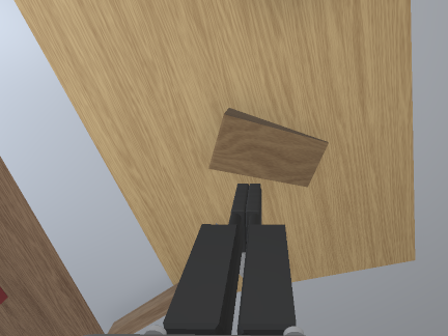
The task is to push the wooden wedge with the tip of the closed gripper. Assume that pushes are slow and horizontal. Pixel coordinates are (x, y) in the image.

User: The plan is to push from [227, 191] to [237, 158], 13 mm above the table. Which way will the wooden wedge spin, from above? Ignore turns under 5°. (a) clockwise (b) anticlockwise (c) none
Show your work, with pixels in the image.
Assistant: In the image, it goes mostly up.
The center of mass is at [256, 148].
The push's line passes left of the center of mass.
Pushing up, left of the center of mass, turns it clockwise.
Answer: a
